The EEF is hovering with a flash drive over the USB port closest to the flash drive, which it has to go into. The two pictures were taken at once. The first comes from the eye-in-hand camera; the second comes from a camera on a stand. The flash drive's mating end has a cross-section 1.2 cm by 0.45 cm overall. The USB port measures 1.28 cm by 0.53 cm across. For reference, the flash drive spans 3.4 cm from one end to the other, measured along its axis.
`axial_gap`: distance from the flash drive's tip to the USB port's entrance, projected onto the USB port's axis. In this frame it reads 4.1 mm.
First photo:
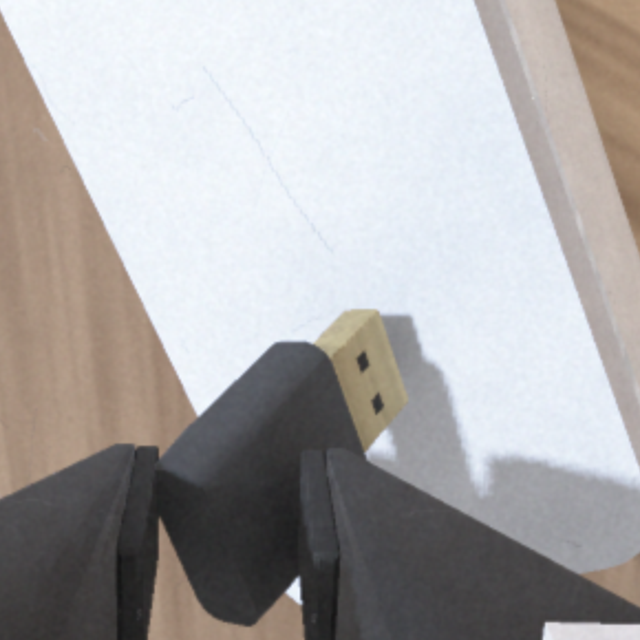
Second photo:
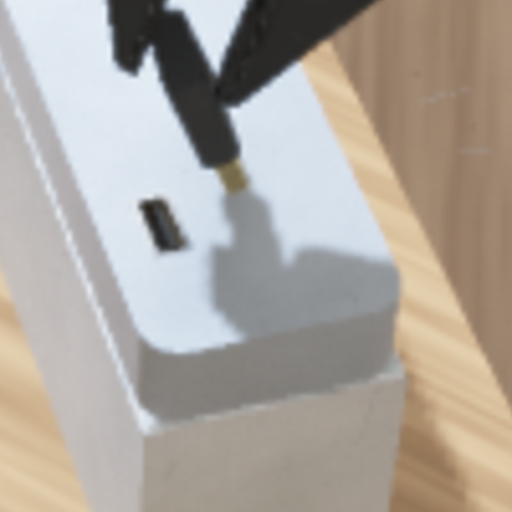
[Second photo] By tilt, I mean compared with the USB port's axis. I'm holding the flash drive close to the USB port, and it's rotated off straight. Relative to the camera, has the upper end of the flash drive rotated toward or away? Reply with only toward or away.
toward
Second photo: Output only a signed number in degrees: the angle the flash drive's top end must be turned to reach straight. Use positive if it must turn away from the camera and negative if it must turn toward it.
9
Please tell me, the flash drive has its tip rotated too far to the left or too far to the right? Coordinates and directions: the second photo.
Too far to the right.
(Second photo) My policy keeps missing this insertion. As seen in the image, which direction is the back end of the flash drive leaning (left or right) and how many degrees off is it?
Left, 19 degrees
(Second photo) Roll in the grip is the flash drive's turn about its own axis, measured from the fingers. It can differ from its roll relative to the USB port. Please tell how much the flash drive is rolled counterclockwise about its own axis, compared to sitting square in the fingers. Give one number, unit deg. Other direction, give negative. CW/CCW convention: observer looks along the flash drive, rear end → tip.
25
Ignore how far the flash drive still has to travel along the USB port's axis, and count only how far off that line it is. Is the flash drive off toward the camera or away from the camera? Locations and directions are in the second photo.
away from the camera
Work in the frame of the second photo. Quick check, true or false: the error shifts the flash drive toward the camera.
False
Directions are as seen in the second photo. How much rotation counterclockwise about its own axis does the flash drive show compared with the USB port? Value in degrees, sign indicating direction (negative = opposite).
-5
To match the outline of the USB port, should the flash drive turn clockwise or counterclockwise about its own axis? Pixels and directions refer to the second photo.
counterclockwise
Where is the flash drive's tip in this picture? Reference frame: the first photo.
(377, 355)
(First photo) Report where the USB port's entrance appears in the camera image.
(289, 418)
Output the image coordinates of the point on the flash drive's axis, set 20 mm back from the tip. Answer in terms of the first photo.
(283, 459)
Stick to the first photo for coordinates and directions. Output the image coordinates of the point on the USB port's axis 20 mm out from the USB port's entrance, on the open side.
(247, 510)
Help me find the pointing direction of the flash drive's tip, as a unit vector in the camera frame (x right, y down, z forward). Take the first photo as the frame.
[0.56, -0.52, 0.64]
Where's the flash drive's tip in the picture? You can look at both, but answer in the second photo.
(231, 166)
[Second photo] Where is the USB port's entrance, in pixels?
(161, 224)
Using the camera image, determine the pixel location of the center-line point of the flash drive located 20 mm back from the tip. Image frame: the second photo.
(198, 99)
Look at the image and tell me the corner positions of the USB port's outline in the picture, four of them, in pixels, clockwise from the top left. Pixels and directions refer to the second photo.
(136, 202), (165, 196), (187, 247), (157, 253)
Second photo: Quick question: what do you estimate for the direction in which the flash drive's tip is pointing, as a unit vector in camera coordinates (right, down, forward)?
[0.27, 0.52, 0.81]
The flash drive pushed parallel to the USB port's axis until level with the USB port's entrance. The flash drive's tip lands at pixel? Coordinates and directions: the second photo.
(230, 182)
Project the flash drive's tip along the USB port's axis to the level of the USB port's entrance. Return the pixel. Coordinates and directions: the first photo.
(383, 339)
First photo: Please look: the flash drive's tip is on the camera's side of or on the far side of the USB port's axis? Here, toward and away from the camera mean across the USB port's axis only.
camera's side
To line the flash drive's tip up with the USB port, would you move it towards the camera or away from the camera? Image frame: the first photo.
away
